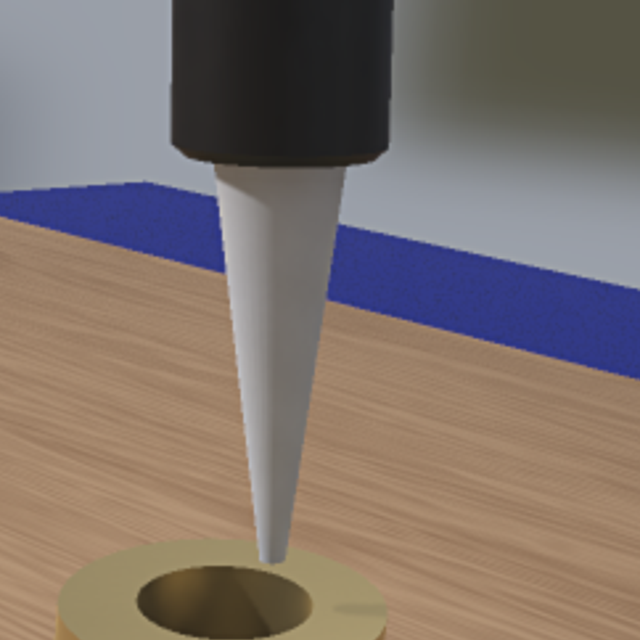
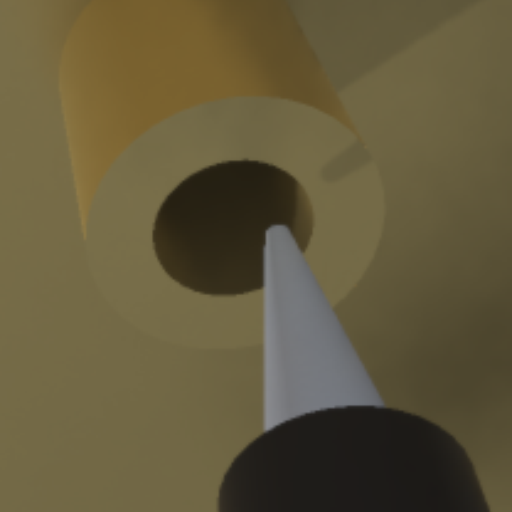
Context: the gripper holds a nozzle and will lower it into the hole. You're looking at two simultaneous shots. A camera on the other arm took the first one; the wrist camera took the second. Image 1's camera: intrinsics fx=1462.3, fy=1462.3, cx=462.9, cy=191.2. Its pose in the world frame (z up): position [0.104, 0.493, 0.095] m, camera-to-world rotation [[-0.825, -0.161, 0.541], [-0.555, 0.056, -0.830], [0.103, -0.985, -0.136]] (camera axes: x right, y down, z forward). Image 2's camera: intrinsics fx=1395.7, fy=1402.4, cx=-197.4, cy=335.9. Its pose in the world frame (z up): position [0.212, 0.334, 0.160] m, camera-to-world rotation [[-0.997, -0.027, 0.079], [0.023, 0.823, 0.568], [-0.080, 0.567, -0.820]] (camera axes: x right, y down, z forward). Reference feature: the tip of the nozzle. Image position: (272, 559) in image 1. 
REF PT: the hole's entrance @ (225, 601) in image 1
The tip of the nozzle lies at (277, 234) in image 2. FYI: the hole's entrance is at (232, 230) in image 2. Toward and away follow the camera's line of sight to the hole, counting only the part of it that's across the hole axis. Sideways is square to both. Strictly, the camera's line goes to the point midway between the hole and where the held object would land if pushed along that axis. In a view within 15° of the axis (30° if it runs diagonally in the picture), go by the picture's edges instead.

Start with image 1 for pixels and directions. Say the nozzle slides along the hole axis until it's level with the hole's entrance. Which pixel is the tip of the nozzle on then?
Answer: (268, 605)
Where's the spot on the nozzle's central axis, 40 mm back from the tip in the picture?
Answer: (282, 88)
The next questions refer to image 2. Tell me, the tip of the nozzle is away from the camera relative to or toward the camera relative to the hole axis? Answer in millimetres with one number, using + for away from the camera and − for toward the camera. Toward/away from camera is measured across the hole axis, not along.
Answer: -1
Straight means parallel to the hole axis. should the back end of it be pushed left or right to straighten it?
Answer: right
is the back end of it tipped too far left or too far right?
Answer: left
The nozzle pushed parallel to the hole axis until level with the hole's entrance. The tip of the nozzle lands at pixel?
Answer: (268, 212)
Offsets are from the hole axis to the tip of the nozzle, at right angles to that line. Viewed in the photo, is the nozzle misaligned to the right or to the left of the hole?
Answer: Right
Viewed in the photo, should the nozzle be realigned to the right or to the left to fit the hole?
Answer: Left
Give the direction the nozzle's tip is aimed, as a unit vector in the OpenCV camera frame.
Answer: [0.13, -0.60, 0.79]
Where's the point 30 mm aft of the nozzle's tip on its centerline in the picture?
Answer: (332, 450)
